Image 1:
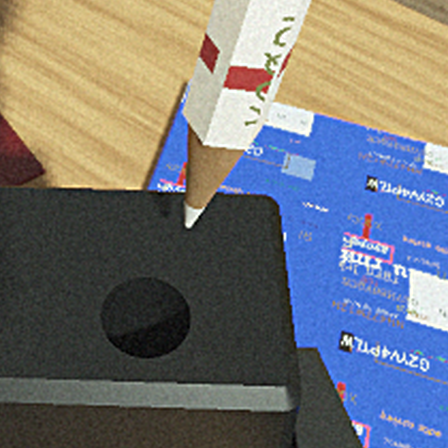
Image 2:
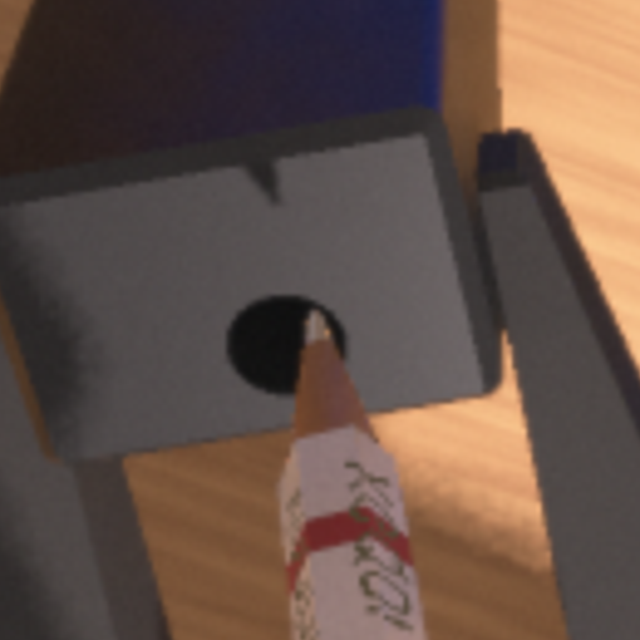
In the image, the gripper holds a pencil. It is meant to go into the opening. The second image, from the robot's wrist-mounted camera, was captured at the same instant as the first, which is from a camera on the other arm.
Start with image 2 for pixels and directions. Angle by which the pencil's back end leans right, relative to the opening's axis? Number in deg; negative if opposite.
8
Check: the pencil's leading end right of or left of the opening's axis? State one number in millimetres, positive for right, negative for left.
1.8
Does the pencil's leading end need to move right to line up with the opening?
no
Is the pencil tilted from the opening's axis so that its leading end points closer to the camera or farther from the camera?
closer
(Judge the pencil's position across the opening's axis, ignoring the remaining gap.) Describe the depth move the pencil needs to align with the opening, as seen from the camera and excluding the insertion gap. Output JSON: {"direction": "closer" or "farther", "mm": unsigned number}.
{"direction": "farther", "mm": 7.3}
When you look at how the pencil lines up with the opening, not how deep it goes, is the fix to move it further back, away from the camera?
Yes
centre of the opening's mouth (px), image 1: (145, 316)
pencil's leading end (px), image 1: (188, 224)
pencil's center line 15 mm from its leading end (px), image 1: (218, 131)
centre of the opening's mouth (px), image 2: (286, 346)
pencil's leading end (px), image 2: (315, 315)
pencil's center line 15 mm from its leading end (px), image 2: (333, 451)
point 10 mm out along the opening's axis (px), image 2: (276, 426)
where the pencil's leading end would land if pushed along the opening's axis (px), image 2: (320, 265)
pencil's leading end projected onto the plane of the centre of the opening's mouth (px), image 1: (184, 263)
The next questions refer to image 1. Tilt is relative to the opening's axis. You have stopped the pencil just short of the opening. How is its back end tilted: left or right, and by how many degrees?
Right, 8°
